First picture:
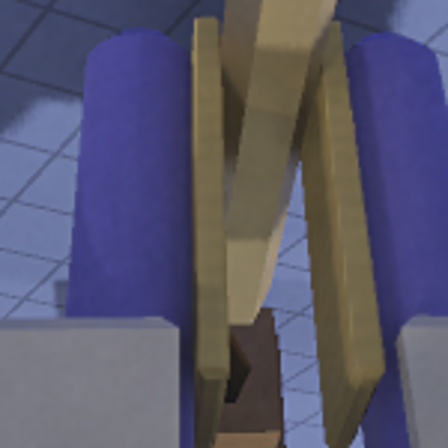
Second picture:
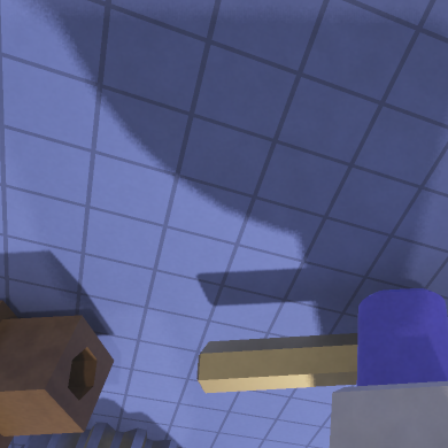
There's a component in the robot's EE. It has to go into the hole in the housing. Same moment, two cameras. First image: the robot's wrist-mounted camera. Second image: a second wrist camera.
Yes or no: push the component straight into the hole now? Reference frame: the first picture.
Yes. It's lined up and straight, so slide it straight in.
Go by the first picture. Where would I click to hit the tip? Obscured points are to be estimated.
(230, 289)
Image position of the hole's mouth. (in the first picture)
(215, 367)
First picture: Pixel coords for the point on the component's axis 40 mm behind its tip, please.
(277, 23)
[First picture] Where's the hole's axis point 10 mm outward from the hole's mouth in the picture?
(222, 326)
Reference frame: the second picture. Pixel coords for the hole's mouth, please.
(83, 373)
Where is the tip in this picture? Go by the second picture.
(204, 367)
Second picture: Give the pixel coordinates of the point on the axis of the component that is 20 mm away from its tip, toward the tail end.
(339, 359)
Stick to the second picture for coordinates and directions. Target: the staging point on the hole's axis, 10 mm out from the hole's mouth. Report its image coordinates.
(150, 369)
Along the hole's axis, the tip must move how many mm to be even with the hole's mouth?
17.9 mm
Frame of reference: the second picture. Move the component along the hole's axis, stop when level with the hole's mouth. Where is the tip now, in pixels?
(83, 373)
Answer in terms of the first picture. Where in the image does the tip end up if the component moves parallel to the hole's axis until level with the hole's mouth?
(216, 367)
